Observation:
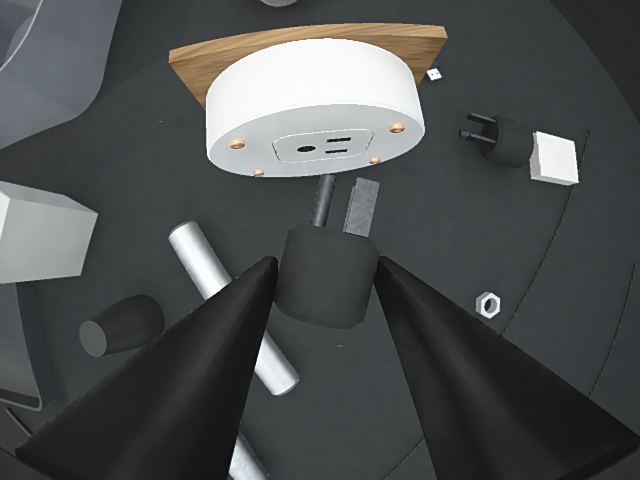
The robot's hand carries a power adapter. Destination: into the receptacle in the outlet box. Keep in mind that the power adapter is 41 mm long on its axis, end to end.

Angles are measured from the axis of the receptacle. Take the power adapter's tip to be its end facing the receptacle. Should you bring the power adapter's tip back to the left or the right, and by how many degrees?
The left, 19.5°

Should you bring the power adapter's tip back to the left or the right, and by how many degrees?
The left, 19.5°

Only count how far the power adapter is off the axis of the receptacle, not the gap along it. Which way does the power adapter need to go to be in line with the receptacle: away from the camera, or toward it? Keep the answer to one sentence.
It needs to go away from the camera.

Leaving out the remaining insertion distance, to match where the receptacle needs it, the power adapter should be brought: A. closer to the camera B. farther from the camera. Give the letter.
B

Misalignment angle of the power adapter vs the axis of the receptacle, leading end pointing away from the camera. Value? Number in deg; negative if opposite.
+1.8

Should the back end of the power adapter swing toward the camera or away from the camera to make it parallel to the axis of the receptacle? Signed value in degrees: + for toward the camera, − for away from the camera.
-1.8
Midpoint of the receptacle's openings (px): (323, 147)
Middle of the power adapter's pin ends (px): (348, 179)
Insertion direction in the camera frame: [-0.11, -0.99, 0.03]
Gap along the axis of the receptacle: 15.9 mm
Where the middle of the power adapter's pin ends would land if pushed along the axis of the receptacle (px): (341, 130)
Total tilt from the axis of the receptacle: 19.6°
